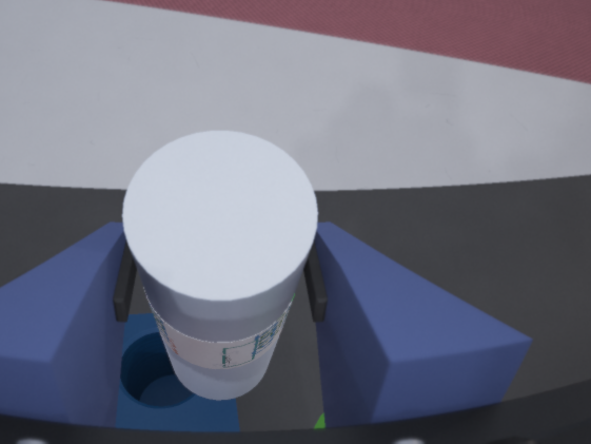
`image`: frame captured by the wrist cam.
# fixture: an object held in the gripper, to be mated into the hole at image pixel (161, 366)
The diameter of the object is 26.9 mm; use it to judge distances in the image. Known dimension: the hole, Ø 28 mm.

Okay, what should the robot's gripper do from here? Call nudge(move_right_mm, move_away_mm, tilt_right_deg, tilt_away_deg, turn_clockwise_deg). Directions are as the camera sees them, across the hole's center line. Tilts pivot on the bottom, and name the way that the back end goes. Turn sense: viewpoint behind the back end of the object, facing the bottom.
nudge(-17.9, 12.5, 0, 13, 0)
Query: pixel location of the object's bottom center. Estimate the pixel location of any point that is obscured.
x=220, y=354
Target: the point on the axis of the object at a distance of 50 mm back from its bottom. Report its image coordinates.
x=220, y=296
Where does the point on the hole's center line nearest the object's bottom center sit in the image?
x=149, y=330
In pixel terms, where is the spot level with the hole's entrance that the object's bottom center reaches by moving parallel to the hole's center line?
x=224, y=388
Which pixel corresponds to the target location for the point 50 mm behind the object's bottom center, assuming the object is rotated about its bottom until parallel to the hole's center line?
x=208, y=249
